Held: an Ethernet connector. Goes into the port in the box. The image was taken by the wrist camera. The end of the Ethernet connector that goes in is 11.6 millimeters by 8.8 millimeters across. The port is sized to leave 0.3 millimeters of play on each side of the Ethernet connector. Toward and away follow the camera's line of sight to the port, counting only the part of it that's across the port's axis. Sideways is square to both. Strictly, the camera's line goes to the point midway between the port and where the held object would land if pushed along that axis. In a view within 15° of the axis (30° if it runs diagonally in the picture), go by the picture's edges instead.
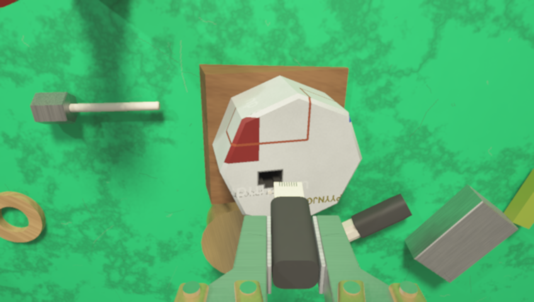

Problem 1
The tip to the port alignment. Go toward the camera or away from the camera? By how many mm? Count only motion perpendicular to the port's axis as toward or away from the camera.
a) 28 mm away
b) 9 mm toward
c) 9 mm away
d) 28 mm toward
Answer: c
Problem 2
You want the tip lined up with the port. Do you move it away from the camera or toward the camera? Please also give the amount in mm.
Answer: Away, 9 mm
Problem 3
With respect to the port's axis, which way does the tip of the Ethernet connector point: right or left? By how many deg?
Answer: Right, 12 deg
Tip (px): (287, 188)
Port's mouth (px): (270, 177)
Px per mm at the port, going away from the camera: 1.7
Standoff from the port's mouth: 28 mm
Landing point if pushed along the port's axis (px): (271, 159)
